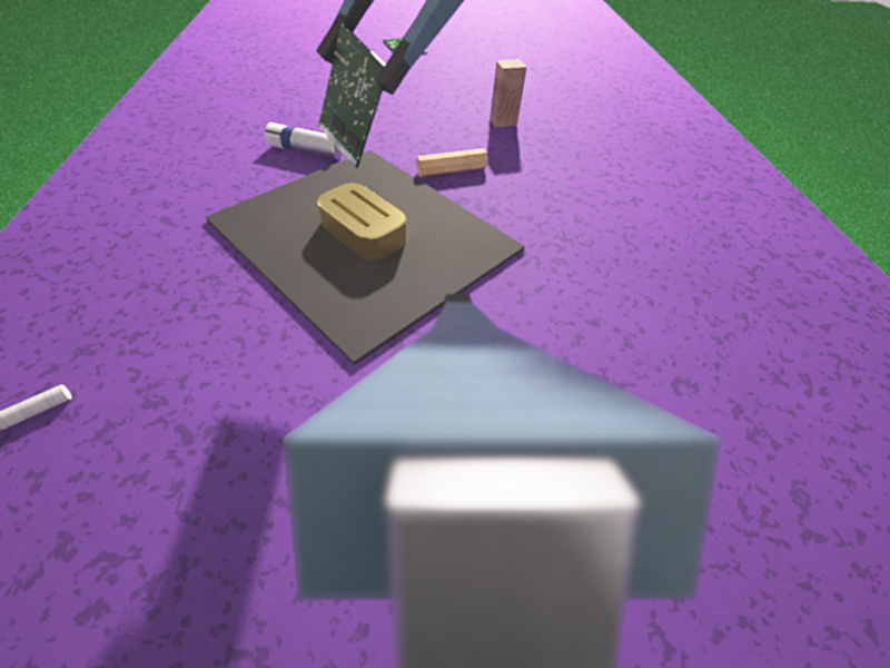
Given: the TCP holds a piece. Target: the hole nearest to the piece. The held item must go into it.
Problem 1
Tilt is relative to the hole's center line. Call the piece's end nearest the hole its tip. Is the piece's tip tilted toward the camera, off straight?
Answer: No.

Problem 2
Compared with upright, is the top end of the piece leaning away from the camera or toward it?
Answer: toward

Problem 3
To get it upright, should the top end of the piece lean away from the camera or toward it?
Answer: away

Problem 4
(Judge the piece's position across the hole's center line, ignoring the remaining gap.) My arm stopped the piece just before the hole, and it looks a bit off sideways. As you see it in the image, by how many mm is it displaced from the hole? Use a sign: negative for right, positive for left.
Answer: +1.7 mm

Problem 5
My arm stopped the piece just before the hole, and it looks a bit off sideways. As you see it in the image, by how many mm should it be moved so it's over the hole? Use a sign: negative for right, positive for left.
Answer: -1.7 mm

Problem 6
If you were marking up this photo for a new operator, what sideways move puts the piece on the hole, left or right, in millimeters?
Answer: Right, 1.7 mm

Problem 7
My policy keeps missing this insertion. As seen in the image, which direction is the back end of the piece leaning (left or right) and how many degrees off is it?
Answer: Right, 21 degrees

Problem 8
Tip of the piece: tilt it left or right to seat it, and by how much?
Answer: Right by 21°
